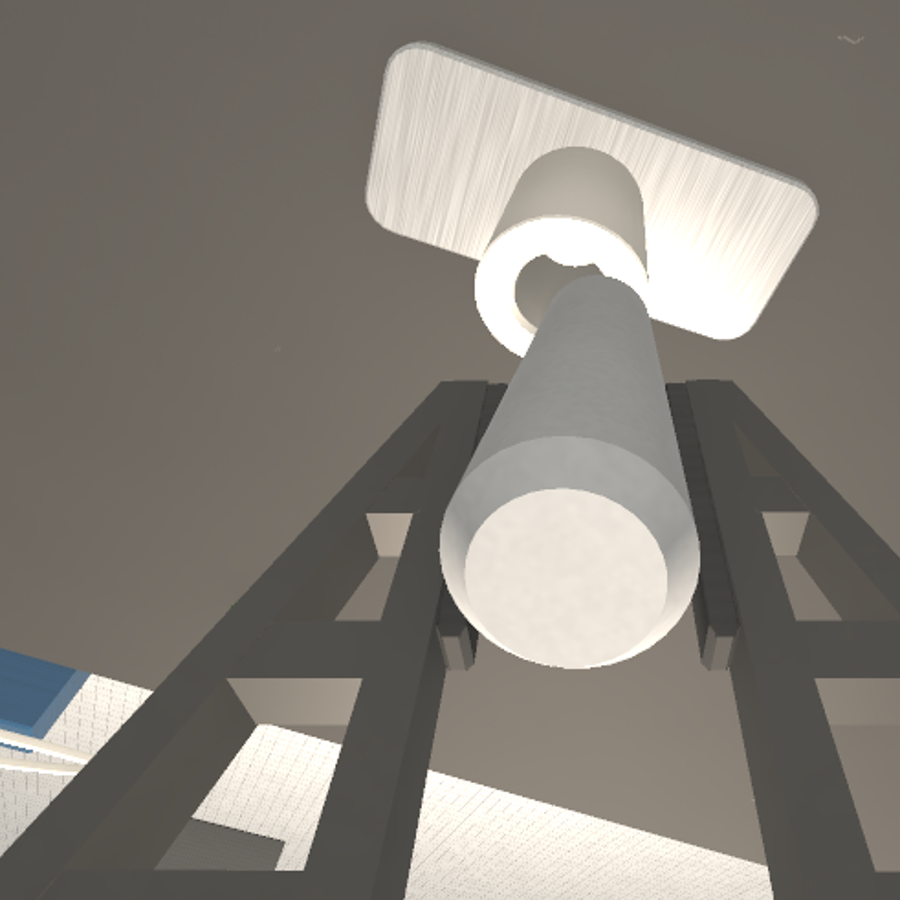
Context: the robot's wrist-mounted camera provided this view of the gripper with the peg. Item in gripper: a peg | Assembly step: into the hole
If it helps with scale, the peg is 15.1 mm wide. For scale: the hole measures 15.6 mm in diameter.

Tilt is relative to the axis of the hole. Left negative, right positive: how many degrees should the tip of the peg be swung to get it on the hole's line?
-2.0°
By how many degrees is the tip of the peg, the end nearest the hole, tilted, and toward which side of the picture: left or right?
2.0° to the right
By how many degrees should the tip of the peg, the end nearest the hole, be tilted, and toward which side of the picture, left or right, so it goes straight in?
2.0° to the left
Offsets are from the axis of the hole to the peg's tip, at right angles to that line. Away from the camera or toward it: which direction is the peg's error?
Toward the camera.
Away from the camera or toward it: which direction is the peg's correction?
Away from the camera.
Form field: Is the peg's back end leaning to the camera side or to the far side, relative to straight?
The back end leans 17.9° to the camera side.
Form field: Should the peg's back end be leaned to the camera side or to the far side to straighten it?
The back end should be leaned 17.9° to the far side.
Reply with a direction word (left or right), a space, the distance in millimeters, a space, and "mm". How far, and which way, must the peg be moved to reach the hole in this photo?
left 6.0 mm
